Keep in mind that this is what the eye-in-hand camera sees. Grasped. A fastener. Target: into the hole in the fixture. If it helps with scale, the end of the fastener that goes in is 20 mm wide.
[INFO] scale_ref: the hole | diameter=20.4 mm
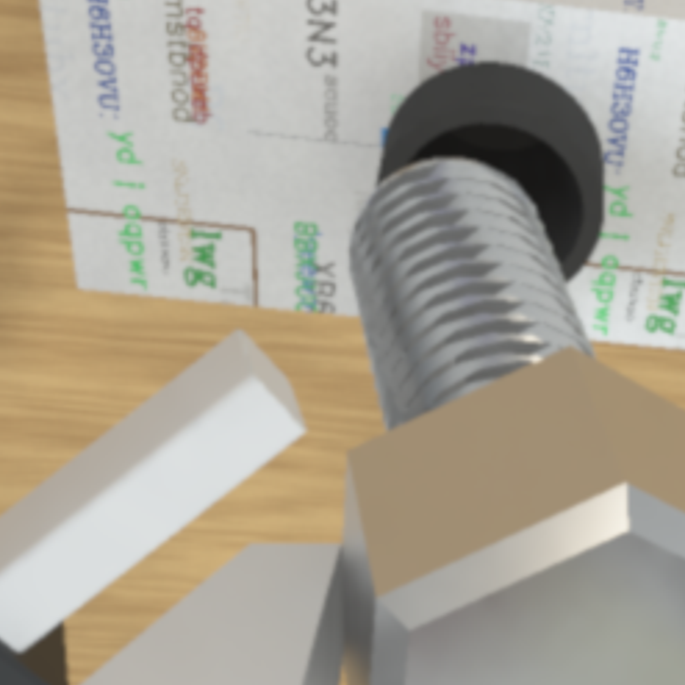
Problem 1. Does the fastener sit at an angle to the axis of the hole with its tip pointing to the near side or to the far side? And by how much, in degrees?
far side, 3°

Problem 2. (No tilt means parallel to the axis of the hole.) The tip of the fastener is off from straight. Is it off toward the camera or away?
away

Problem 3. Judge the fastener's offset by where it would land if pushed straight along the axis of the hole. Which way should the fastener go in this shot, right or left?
It should go right.

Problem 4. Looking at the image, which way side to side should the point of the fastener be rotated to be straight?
Right

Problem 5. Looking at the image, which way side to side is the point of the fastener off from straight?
Left

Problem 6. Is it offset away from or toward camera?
Toward

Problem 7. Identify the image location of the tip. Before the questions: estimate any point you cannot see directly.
(443, 245)

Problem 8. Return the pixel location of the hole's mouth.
(490, 210)

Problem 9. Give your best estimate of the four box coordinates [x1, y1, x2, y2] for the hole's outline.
[396, 122, 583, 291]

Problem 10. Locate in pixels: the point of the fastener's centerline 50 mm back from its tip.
(545, 561)

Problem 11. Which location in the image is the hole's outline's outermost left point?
(396, 199)

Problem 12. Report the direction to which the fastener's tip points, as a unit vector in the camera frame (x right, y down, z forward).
[-0.23, -0.67, 0.70]

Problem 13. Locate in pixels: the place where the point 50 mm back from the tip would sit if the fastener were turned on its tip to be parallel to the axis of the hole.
(404, 583)

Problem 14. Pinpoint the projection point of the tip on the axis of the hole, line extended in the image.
(484, 276)

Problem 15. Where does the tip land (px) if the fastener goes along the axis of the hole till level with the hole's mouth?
(451, 180)

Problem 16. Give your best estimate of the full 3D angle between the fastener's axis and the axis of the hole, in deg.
13°
